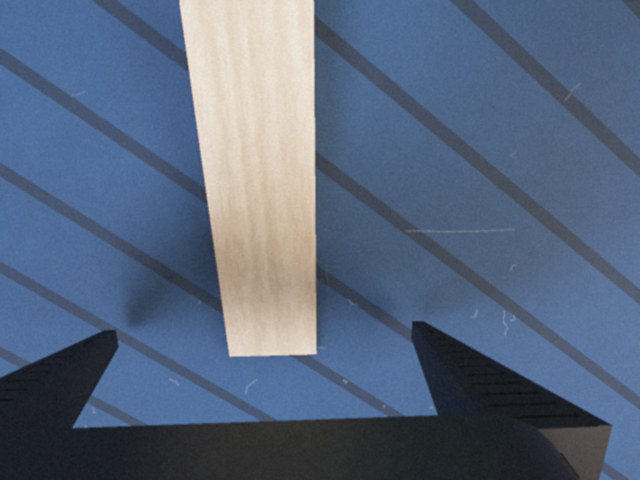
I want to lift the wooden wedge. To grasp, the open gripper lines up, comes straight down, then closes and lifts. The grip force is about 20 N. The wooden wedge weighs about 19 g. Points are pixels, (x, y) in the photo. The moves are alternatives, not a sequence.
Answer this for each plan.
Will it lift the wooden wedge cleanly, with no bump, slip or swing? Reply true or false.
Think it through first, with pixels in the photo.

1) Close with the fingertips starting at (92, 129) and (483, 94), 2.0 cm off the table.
Way in: clear.
Between the pads: nothing. They close 0.3 cm short of it.
Answer: false

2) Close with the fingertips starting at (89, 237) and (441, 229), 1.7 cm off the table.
Way in: clear.
Between the pads: nothing. They close 0.6 cm short of it.
Answer: false
